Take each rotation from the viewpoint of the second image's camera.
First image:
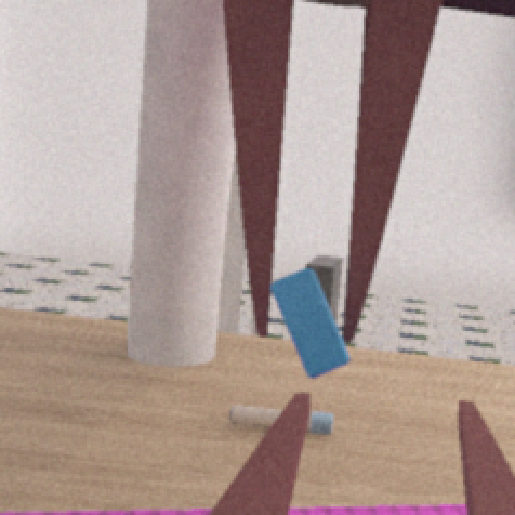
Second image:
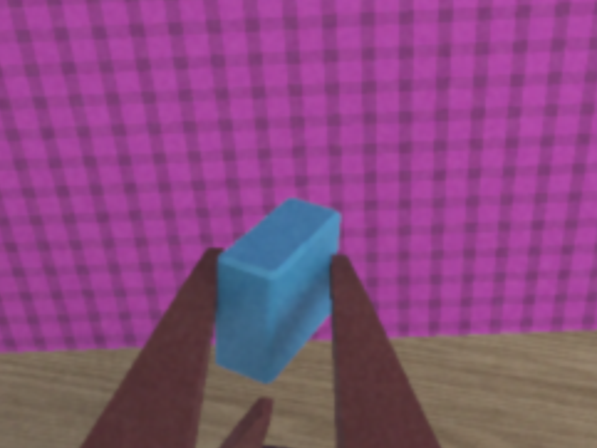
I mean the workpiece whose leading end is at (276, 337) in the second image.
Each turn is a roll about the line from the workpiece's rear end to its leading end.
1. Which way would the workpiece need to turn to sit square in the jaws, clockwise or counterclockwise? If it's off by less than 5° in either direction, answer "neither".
Counterclockwise
